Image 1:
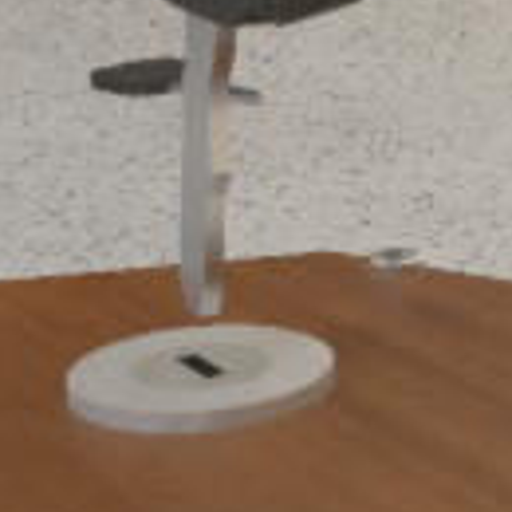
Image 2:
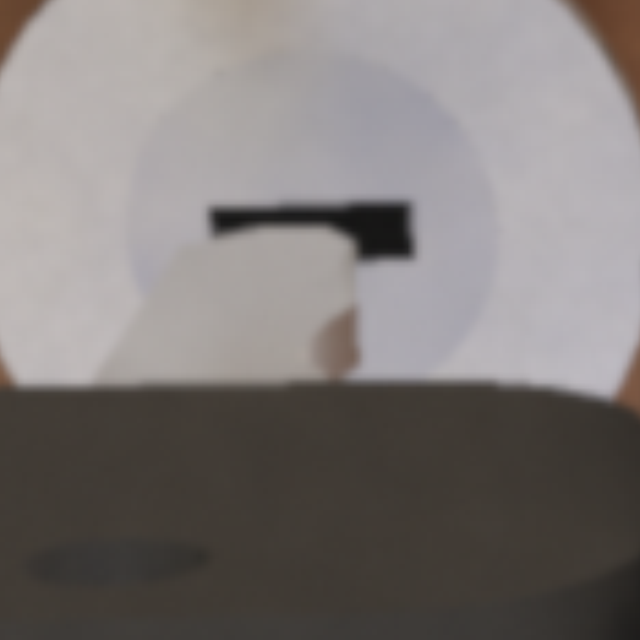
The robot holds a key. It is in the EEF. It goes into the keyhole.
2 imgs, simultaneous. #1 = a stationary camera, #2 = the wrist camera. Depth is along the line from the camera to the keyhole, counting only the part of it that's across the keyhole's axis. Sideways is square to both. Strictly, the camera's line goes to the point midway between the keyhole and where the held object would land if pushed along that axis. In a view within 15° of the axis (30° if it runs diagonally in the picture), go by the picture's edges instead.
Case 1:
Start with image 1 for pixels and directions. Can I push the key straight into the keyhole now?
Not yet. Tilt the key's back end 5.6° left, pivoting on its tip. Move the key 0.5 mm left. Then slide it straight in.

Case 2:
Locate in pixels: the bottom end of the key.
(203, 312)

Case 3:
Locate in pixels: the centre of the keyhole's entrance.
(201, 366)

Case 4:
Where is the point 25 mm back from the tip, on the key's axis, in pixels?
(211, 33)

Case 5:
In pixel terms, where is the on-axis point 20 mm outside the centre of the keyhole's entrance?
(184, 147)

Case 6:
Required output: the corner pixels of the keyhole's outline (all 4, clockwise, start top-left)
(173, 359), (195, 354), (229, 374), (207, 379)

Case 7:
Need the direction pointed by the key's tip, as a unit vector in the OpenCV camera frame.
[-0.06, 0.97, 0.22]

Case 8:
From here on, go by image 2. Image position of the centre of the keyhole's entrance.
(312, 233)

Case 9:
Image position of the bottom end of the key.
(294, 256)

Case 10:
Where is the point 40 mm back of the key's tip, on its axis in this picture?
(145, 570)

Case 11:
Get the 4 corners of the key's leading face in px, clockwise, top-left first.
(262, 228), (324, 226), (326, 284), (265, 285)

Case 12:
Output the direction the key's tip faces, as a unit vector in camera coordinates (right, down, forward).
[-0.02, -0.24, 0.97]

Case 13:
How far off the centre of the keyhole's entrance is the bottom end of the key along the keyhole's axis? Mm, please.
4.9 mm

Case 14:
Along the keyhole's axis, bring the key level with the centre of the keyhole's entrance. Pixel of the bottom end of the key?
(310, 217)

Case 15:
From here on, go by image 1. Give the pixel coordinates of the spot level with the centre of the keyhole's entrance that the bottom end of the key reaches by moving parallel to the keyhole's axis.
(207, 365)

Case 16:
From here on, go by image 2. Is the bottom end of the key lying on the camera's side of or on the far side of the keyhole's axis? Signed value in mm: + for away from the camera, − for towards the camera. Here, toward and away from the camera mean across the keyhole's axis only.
-0.5

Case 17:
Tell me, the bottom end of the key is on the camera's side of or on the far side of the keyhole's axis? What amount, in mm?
camera's side, 0.5 mm
